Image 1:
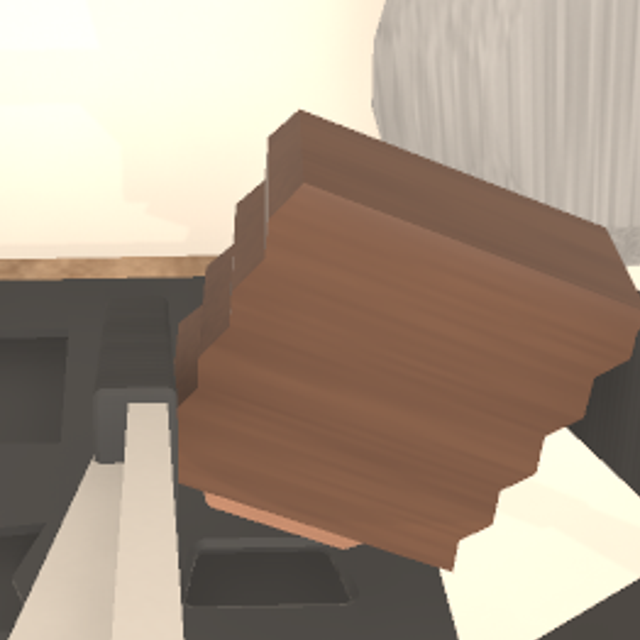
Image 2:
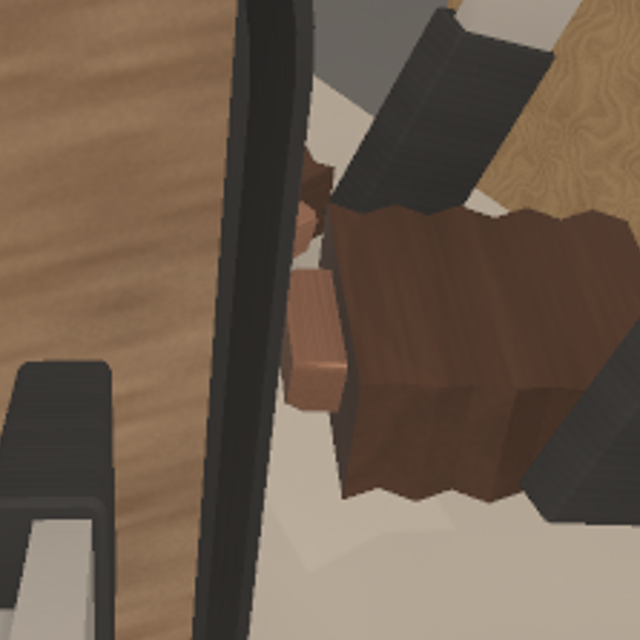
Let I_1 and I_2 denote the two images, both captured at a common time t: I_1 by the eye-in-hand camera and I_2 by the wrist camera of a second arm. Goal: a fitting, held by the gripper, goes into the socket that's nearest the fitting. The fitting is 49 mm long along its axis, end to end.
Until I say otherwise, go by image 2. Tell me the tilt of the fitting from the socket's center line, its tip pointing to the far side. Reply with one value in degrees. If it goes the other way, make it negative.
+14
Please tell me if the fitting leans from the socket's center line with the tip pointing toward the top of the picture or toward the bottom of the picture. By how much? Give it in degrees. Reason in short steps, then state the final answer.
Tip at [283, 342]
30 mm back along its center line: [507, 348]
If it were straight, that would be at [481, 292]
The difference has a component of 58.9 px toward the bottom of the picture
At about 7.36 px/mm, that's 58.9 / 7.36 = 8.0 mm
Its back end leans asin(8.0 / 30) = 15° that way, so its tip points toward the top of the picture
So: Up, 15 degrees
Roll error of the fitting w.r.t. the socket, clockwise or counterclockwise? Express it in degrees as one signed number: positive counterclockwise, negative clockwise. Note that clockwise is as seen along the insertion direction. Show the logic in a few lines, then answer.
Across its tip, its midline runs from [280, 368] to [286, 315]
Matched to the socket, that would run from [280, 366] to [287, 318]
So it's rolled about 6° clockwise
So: -6
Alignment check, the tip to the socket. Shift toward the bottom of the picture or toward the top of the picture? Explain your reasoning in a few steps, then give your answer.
Tip at [283, 342], socket at [191, 354]
Gap along the axis ≈ 12.9 mm
Pushed straight in, it lands at [193, 365]
Its miss has a component of 10.5 px toward the bottom of the picture
Scale that way ≈ 7.64 px/mm
Offset = 10.5 / 7.64 = 1.4 mm
So: Up
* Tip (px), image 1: [277, 504]
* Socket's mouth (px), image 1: [265, 571]
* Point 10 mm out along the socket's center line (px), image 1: [270, 525]
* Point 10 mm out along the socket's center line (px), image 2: [261, 337]
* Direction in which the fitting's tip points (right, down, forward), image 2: [-1.00, -0.02, -0.03]
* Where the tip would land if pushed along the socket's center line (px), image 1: [271, 564]
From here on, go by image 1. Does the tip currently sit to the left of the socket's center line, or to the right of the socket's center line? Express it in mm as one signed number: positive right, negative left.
+0.7
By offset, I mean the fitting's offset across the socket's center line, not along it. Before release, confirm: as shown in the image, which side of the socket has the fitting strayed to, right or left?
Right
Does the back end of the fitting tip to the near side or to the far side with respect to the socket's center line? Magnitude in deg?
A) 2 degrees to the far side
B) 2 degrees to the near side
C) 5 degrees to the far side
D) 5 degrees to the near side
C
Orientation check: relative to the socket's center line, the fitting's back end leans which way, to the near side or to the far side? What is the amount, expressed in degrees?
Far side, 5 degrees
